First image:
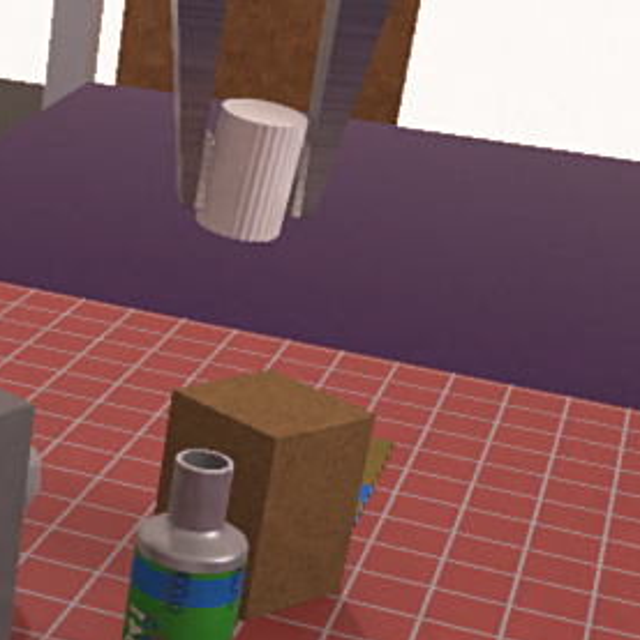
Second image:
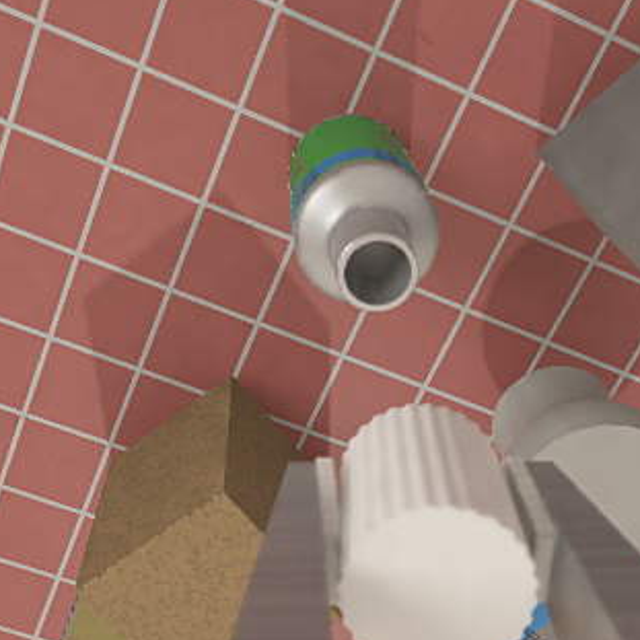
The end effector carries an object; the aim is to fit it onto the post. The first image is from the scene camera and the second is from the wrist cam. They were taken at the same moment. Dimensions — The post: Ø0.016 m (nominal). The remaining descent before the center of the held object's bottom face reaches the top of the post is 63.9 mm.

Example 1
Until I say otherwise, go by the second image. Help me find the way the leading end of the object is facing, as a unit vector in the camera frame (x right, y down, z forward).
[0.04, -0.38, 0.93]

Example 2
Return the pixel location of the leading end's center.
(418, 477)

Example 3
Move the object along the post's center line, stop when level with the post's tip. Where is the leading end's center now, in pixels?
(375, 311)

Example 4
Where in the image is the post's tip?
(377, 273)

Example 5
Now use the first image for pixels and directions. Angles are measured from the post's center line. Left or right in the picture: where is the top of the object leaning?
Right

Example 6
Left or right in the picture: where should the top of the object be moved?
Left

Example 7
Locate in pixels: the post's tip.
(205, 460)

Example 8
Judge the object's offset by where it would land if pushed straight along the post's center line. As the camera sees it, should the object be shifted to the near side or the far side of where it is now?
the near side

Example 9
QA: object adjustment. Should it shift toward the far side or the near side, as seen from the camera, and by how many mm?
Near side, 7.6 mm

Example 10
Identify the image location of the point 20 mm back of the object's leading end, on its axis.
(255, 151)

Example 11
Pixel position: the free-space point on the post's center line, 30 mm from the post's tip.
(221, 357)

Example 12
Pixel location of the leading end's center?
(237, 225)

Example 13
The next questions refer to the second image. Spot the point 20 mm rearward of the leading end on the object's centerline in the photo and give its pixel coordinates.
(430, 549)

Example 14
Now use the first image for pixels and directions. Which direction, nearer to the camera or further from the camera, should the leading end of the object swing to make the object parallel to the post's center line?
nearer

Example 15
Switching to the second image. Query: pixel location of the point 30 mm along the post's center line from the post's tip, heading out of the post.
(395, 332)

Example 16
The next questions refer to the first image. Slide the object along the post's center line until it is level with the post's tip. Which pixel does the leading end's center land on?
(202, 449)

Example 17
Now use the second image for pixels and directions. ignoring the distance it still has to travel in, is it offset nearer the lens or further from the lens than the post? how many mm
further from the lens, 7.3 mm
